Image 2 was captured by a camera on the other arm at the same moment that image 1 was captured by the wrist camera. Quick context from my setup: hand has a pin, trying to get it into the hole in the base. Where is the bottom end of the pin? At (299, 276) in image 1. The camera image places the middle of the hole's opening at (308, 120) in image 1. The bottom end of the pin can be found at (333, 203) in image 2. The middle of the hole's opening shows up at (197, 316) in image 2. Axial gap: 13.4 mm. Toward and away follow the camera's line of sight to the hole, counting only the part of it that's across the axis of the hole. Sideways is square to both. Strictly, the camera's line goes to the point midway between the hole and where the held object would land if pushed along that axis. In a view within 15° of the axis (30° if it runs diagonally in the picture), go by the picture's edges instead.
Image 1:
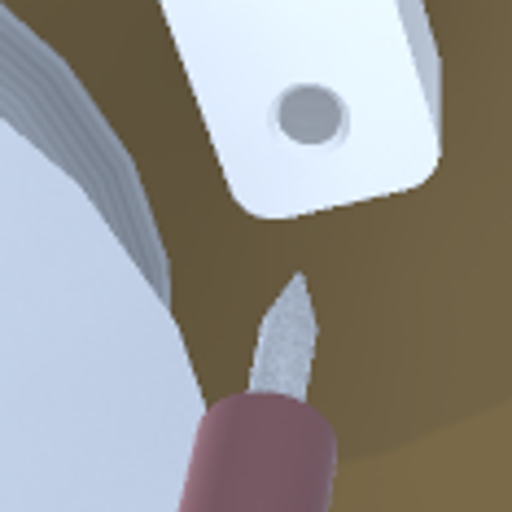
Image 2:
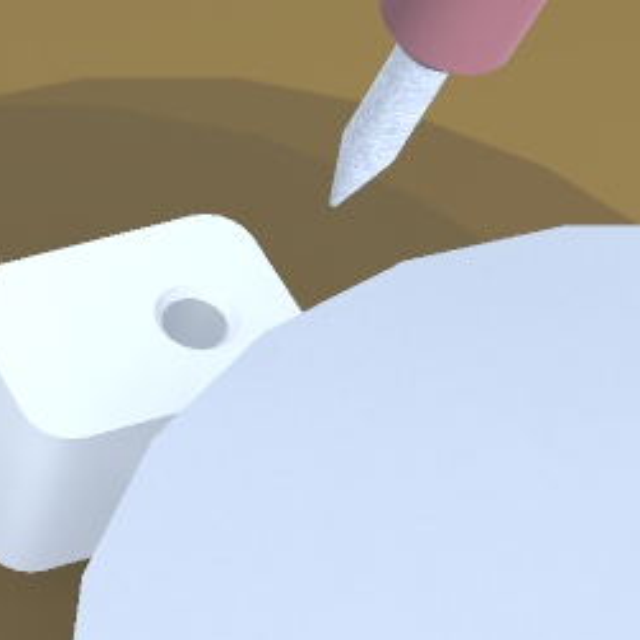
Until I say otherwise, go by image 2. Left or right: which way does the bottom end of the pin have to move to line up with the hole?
left

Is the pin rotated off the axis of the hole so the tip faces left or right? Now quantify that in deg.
left, 8 degrees

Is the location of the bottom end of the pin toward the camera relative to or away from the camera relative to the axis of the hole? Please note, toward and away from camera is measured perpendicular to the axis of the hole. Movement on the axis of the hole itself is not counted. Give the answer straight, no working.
away

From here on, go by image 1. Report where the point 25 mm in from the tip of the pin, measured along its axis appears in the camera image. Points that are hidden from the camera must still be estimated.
(259, 482)

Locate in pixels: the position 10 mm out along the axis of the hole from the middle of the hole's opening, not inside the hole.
(301, 173)

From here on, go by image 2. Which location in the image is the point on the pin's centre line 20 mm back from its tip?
(442, 26)

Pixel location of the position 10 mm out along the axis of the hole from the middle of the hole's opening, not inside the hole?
(226, 232)

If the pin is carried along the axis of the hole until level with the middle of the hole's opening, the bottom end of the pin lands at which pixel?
(289, 316)

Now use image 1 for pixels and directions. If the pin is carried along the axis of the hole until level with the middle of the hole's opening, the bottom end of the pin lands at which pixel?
(308, 200)
